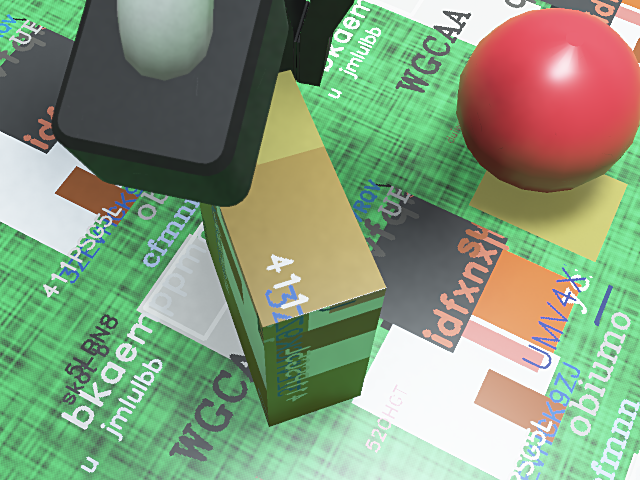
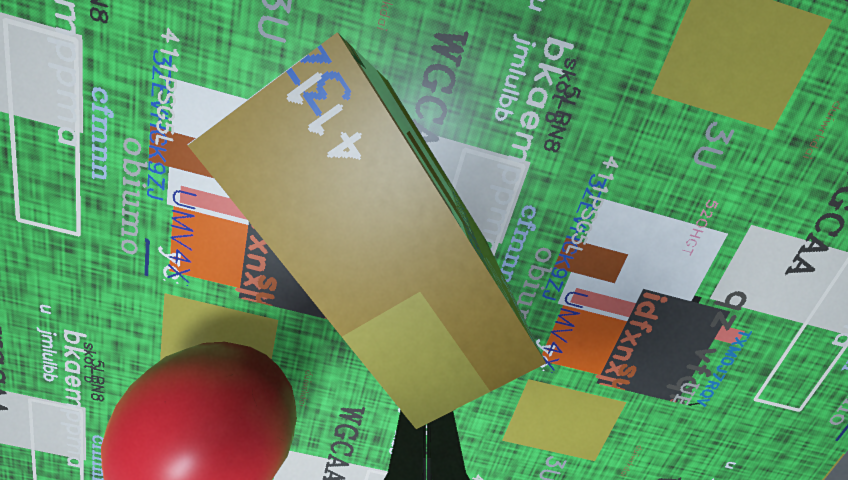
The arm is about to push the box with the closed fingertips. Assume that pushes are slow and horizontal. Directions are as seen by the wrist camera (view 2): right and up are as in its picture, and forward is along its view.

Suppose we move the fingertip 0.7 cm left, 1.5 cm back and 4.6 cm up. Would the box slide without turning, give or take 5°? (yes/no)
yes

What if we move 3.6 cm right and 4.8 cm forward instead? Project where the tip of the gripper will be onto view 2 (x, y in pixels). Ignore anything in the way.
[506, 373]

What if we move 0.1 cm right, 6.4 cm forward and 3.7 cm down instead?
[427, 436]
